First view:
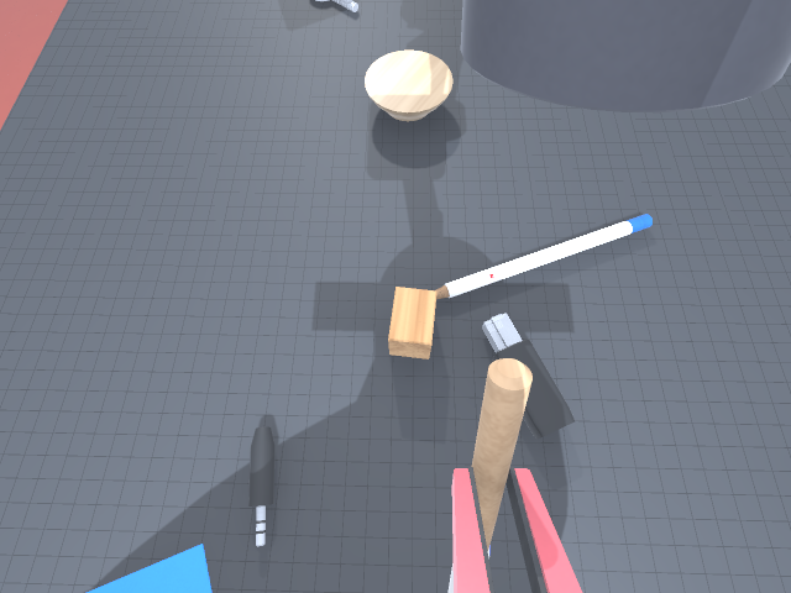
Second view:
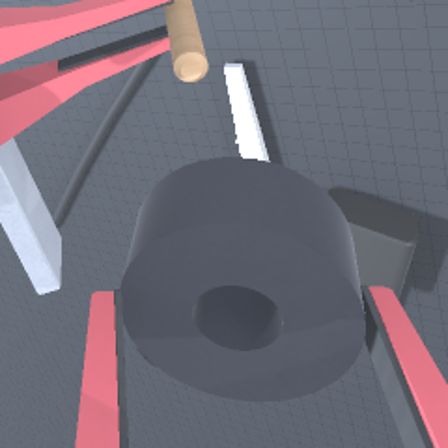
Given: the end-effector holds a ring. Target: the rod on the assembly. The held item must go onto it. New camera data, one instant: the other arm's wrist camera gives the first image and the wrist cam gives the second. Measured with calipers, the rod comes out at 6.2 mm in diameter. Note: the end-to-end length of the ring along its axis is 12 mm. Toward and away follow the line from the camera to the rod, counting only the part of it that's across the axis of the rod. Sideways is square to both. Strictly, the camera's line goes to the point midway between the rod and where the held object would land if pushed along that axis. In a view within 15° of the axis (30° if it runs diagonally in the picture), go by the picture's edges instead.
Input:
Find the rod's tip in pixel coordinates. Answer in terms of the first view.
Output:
[511, 367]
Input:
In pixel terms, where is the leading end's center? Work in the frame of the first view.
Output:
[608, 47]
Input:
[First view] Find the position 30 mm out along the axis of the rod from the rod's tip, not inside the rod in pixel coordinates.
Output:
[556, 154]
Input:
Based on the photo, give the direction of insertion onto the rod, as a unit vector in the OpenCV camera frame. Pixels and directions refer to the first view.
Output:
[0.00, 0.81, 0.58]
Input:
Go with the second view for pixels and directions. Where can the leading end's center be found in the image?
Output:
[240, 242]
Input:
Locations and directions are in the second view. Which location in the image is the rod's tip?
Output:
[191, 70]
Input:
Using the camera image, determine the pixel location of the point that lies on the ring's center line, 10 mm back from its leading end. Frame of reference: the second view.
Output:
[237, 307]
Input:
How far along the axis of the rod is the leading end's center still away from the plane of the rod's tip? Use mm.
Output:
39.2 mm
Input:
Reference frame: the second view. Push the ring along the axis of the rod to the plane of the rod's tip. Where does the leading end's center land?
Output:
[203, 82]
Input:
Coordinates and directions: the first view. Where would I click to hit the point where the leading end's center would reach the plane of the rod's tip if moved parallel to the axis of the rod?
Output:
[531, 360]
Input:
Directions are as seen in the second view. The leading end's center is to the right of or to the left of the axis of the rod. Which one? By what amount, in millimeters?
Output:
1.6 mm right
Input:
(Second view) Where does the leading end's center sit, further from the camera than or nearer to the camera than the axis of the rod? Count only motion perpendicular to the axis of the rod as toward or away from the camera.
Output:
further
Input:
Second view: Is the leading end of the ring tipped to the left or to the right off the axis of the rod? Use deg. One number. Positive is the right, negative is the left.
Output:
11
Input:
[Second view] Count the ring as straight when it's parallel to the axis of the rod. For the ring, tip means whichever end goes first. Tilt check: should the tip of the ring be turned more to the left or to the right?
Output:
left
